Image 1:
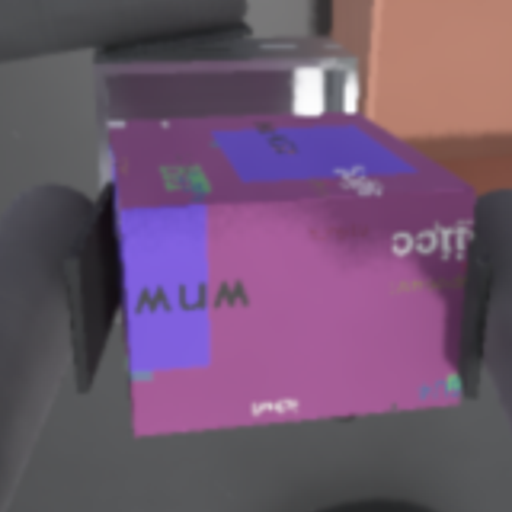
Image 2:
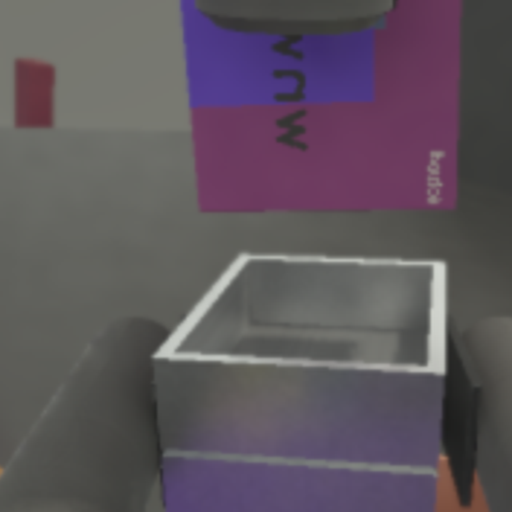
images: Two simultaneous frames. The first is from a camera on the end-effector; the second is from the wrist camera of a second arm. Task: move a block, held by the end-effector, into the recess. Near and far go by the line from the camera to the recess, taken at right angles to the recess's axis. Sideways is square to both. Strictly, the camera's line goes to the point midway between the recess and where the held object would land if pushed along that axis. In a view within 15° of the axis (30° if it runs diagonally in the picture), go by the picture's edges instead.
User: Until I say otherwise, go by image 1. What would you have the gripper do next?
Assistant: Swing the block's tail end 2.7° left, pivoting on its leading end. Shift the block 1.7 mm right and 2.5 mm closer to the camera. Then push it straight in.
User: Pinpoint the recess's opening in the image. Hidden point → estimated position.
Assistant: (228, 154)
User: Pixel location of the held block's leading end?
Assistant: (236, 199)
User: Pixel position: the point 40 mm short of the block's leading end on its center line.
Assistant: (290, 292)
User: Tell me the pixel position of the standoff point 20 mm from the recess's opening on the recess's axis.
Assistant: (244, 190)
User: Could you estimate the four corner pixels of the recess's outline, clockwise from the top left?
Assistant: (104, 74), (347, 67), (341, 226), (114, 238)
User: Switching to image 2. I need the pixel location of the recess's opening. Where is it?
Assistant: (322, 302)
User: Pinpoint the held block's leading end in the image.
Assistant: (345, 183)
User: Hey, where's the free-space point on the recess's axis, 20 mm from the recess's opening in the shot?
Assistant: (322, 148)
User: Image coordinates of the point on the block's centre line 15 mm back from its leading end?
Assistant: (342, 53)
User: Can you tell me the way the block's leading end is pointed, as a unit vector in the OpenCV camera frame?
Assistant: [0.04, 0.93, 0.38]
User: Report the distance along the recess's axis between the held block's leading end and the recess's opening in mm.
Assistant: 15.9 mm
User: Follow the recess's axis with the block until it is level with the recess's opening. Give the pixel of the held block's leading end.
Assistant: (343, 305)
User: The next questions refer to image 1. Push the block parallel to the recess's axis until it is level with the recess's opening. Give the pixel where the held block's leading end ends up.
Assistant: (224, 171)
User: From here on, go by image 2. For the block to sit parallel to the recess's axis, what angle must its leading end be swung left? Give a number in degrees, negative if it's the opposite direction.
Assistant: 2.2
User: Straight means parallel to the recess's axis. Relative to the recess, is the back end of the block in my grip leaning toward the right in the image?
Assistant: No
